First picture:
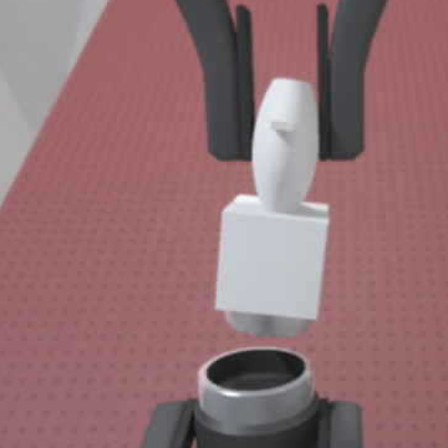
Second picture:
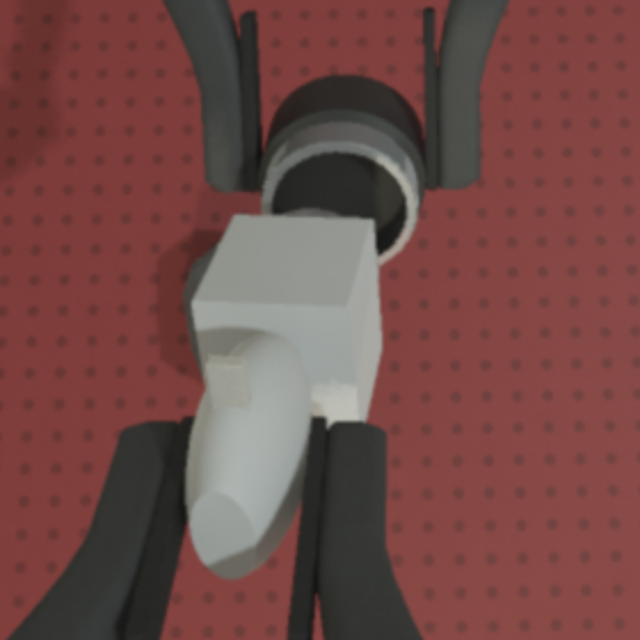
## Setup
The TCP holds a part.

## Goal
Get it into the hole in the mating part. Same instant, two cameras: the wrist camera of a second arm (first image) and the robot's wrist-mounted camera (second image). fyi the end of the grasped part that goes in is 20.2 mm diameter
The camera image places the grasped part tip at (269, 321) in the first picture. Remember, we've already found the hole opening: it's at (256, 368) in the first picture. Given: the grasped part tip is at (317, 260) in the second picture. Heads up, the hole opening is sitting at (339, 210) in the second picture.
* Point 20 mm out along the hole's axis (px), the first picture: (252, 284)
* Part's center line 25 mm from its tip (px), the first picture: (279, 214)
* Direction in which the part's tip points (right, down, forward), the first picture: [-0.12, 0.97, 0.22]
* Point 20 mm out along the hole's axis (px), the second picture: (331, 284)
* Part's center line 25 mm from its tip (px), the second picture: (281, 366)
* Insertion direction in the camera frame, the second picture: [-0.01, -0.44, 0.90]
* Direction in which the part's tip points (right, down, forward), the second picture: [0.12, -0.44, 0.89]
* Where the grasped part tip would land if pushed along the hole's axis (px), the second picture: (322, 222)
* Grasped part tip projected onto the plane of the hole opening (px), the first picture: (270, 363)

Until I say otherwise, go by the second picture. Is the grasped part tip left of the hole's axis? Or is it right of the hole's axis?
Left

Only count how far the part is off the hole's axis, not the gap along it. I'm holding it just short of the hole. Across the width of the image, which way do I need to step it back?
To the right.

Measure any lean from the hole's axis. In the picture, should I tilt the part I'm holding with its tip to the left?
Yes

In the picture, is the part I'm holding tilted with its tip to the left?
No

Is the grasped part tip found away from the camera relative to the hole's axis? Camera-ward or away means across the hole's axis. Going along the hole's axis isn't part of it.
Yes

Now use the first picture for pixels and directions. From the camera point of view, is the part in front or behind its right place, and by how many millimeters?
Behind, 2 mm
